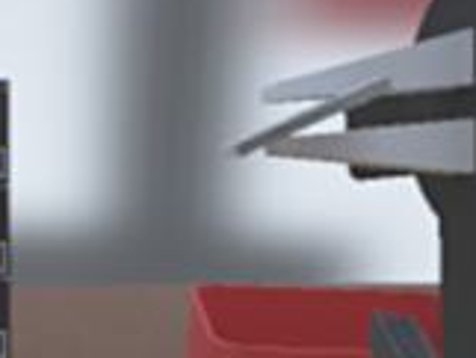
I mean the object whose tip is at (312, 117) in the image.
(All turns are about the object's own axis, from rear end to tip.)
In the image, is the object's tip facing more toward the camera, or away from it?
Toward
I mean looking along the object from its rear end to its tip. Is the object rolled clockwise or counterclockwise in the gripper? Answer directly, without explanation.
Clockwise
